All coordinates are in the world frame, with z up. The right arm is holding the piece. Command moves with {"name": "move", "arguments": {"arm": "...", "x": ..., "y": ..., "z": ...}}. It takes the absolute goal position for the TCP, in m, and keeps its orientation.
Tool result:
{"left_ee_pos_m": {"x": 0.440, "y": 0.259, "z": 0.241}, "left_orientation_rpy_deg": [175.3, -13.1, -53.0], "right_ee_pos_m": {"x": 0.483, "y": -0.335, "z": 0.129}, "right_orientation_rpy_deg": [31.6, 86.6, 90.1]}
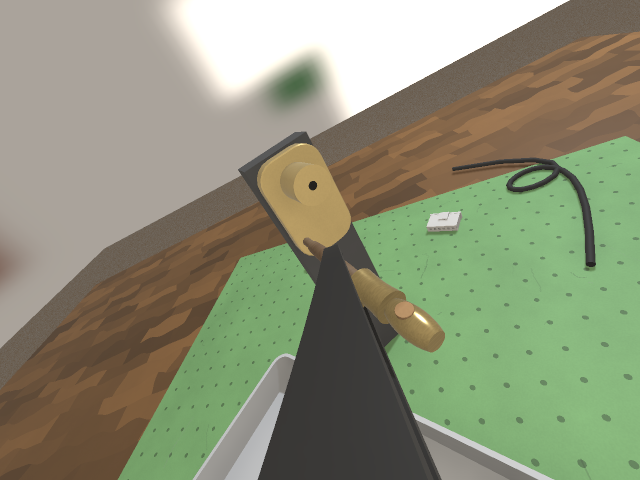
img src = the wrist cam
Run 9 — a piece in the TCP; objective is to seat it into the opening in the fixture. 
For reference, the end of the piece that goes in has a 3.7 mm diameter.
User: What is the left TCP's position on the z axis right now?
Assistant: 0.241 m
